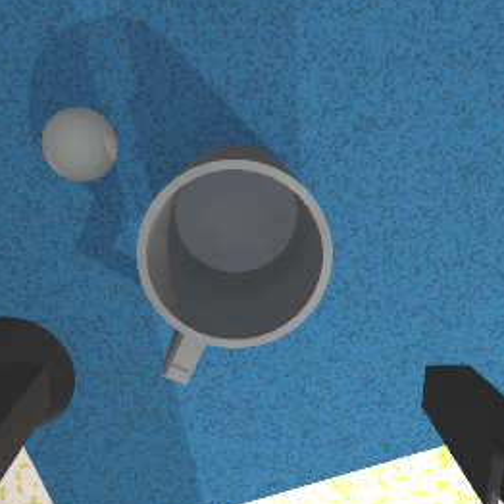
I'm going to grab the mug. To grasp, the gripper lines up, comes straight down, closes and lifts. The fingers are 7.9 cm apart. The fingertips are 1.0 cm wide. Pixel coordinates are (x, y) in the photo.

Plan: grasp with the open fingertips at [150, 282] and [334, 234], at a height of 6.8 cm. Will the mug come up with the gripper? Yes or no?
Yes
